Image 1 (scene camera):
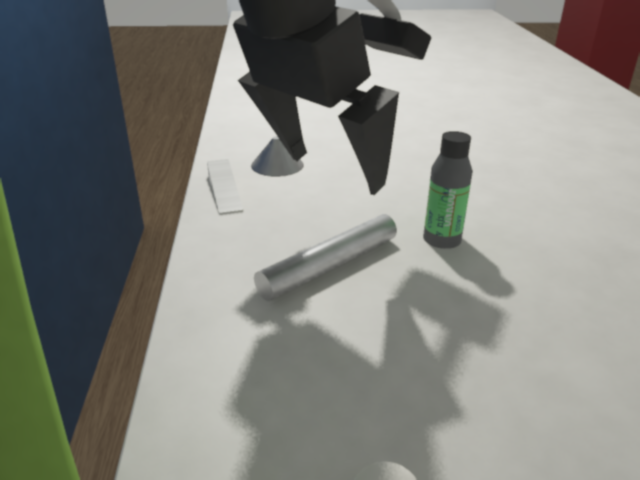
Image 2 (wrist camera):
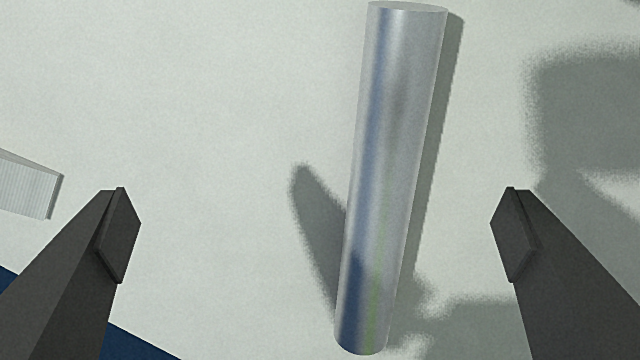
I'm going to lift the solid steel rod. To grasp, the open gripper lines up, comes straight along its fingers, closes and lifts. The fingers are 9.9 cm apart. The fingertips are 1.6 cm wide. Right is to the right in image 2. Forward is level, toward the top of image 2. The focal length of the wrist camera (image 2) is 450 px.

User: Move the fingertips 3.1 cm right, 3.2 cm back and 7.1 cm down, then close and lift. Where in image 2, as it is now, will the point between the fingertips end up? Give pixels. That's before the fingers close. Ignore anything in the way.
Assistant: (385, 184)

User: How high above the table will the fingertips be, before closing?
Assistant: 0.8 cm

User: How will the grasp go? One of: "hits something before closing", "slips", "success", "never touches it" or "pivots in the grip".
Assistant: success
